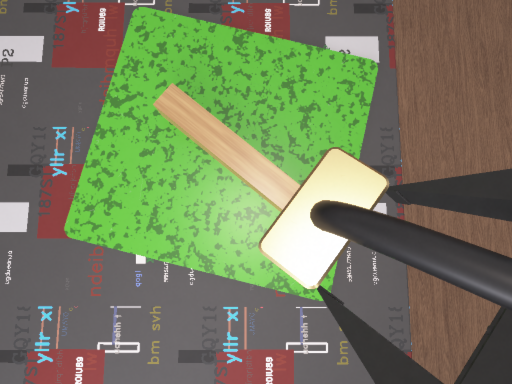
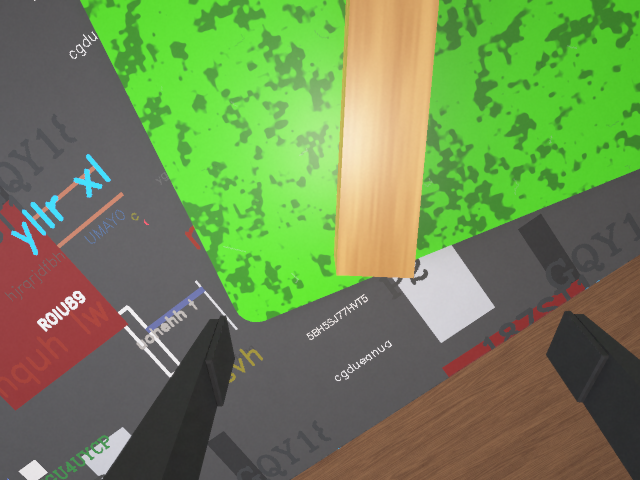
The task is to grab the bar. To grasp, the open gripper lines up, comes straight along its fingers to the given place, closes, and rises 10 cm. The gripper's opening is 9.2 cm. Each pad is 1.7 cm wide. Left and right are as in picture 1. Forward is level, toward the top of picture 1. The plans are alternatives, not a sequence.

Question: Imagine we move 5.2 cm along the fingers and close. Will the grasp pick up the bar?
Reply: Yes

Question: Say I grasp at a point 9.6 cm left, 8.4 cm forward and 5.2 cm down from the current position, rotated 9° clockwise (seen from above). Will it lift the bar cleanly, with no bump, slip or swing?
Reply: Yes.

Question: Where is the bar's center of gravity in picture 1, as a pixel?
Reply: (249, 166)

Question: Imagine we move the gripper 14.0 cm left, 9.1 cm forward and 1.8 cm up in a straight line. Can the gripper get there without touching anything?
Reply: Yes.

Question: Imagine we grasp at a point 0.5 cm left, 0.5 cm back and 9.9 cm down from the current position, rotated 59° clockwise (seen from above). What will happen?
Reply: A finger hits the table on the way in.

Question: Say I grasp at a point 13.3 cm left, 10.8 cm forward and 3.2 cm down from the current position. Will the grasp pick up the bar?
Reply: Yes
